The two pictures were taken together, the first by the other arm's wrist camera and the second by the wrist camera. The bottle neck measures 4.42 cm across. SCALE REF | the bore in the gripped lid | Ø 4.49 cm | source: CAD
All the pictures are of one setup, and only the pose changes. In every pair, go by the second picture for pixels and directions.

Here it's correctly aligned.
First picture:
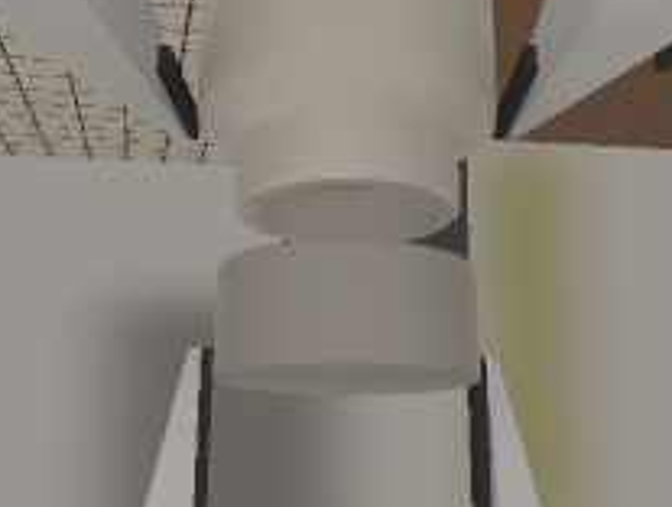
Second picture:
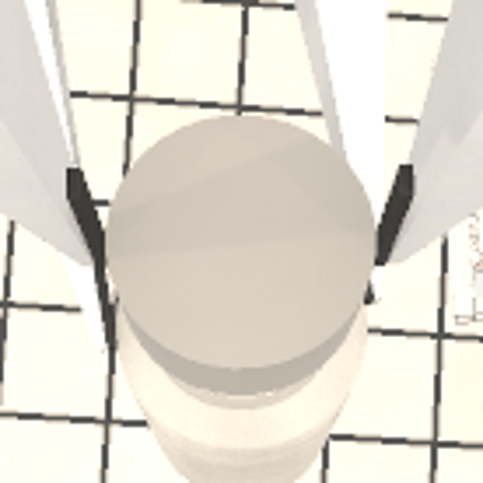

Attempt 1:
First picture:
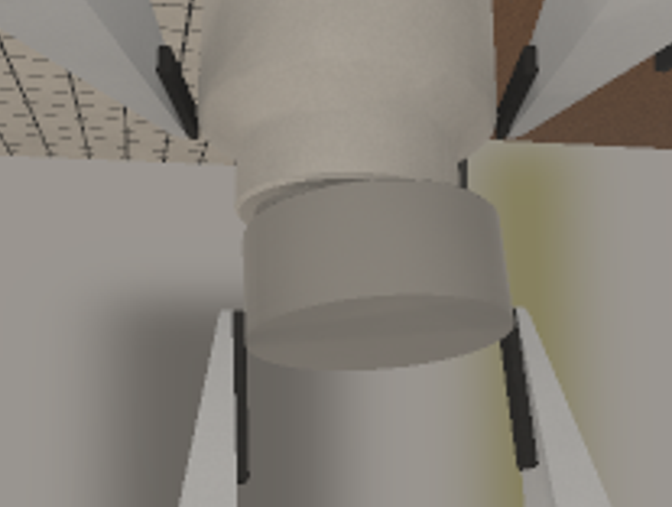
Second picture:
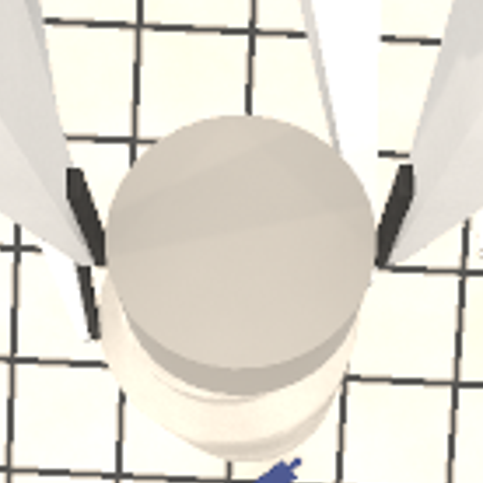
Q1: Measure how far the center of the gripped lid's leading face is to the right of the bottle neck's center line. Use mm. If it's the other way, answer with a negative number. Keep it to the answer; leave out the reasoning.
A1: 4.4

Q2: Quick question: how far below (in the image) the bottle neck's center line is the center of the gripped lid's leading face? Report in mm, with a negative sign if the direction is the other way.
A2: -2.0

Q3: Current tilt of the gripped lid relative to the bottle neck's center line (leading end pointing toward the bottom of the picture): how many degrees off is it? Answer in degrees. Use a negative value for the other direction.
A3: 7
